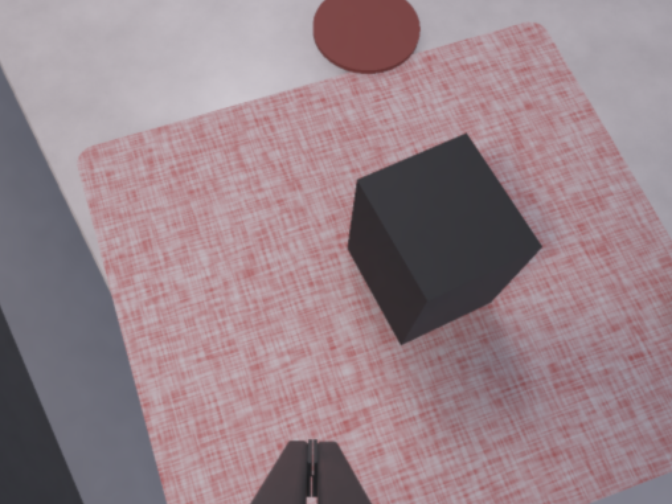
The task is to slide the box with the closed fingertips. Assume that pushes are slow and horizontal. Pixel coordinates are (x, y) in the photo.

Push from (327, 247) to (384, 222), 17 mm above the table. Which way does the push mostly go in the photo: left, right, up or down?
right

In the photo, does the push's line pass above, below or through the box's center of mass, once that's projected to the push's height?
Above it

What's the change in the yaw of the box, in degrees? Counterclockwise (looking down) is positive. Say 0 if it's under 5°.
-17
